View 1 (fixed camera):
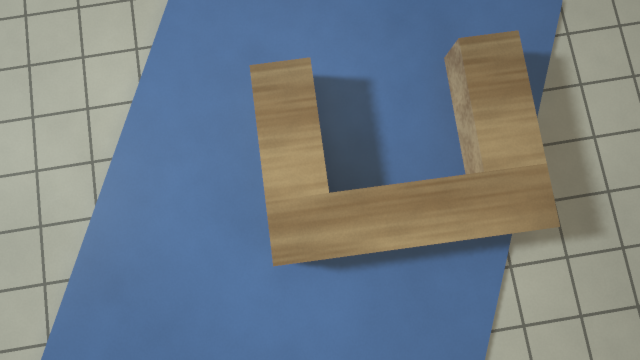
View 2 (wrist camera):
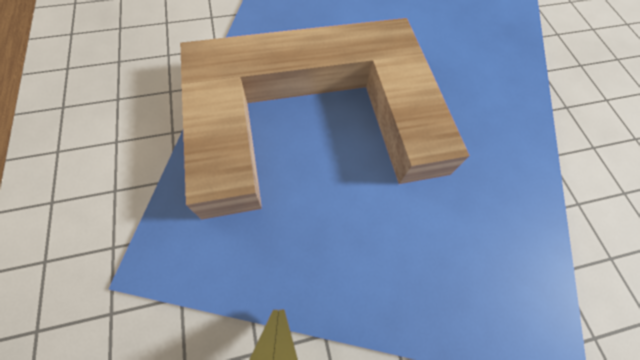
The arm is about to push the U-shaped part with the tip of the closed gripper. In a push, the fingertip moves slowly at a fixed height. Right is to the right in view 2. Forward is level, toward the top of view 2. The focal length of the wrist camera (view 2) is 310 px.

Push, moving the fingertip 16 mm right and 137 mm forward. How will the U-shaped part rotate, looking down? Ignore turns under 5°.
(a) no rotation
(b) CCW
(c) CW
a

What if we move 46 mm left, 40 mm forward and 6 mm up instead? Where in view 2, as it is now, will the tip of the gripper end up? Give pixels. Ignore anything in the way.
(173, 212)
